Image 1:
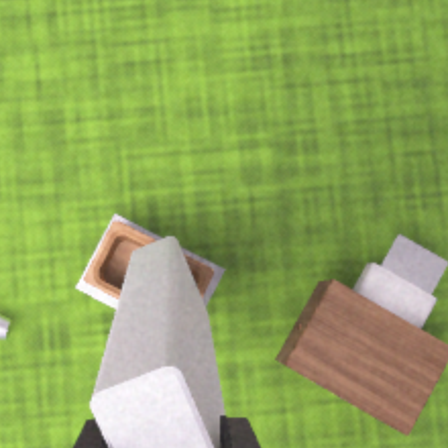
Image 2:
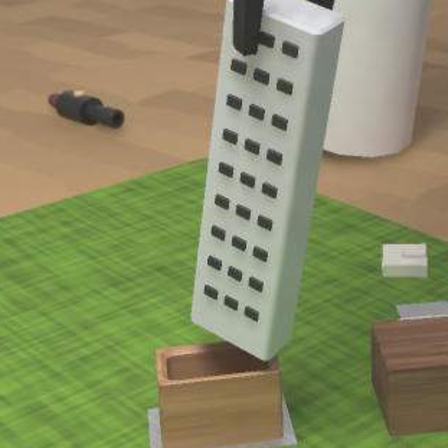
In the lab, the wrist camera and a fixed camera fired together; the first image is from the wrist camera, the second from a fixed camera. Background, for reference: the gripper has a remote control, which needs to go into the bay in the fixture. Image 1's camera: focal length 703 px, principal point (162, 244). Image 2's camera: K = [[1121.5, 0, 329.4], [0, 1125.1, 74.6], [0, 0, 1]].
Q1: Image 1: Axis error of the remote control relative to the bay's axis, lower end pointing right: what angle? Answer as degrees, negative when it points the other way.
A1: 1
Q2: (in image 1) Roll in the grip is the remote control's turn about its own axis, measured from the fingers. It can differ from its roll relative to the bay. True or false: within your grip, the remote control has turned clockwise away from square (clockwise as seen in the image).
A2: False
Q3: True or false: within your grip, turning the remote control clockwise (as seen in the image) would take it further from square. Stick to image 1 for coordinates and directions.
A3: False
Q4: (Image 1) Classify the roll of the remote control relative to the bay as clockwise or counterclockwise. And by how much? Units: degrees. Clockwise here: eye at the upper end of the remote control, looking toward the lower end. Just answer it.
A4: 41° clockwise
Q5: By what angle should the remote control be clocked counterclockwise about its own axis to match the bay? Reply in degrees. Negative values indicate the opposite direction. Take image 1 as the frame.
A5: 41
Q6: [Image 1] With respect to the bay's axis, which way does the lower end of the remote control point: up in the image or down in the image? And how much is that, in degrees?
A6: 16° up
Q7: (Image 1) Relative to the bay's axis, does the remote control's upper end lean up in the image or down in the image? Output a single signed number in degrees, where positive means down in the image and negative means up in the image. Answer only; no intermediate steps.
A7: 16
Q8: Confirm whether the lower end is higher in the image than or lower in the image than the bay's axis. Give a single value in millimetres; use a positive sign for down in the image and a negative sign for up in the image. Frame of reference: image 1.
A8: 3.9
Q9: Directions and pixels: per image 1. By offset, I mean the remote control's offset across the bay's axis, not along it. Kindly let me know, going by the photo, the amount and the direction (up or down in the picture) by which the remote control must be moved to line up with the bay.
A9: Up, 3.9 mm
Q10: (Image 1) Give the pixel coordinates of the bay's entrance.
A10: (148, 275)
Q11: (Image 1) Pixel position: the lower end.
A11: (170, 285)
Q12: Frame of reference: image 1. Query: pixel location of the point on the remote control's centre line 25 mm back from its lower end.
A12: (169, 306)
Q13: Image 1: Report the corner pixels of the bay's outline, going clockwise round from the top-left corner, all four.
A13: (118, 231), (203, 274), (180, 320), (94, 276)
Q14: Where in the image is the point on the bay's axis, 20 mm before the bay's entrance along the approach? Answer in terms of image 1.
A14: (147, 272)
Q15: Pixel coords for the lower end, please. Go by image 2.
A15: (240, 329)
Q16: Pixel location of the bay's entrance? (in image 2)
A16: (217, 359)
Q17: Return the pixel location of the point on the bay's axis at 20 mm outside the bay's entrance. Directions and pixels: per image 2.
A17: (214, 304)
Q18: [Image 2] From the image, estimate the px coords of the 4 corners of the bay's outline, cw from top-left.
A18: (165, 351), (263, 340), (270, 366), (168, 378)
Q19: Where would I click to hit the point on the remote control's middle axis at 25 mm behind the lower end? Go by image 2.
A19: (248, 270)
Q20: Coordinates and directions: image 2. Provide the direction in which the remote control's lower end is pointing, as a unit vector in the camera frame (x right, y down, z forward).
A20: [-0.15, 0.87, 0.47]
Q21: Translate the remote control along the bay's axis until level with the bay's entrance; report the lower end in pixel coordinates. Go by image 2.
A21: (241, 356)
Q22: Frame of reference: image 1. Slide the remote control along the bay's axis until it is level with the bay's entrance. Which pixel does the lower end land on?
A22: (170, 286)
